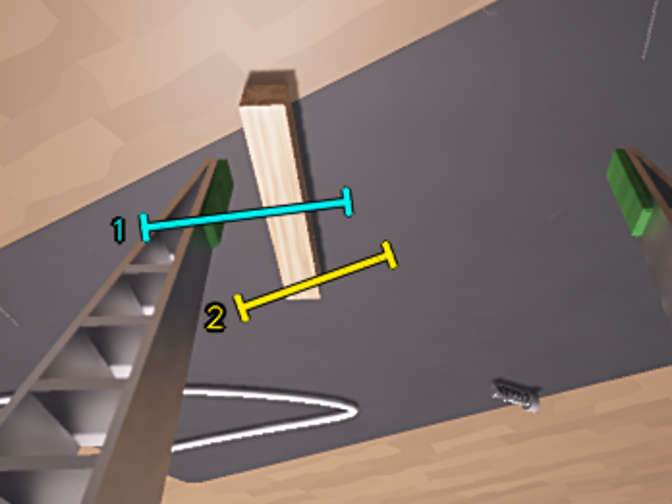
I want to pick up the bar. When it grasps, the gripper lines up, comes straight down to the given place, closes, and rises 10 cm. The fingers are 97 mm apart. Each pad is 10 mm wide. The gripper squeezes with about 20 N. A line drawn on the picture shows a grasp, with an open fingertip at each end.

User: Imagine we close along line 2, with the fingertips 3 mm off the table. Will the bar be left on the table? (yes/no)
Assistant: yes
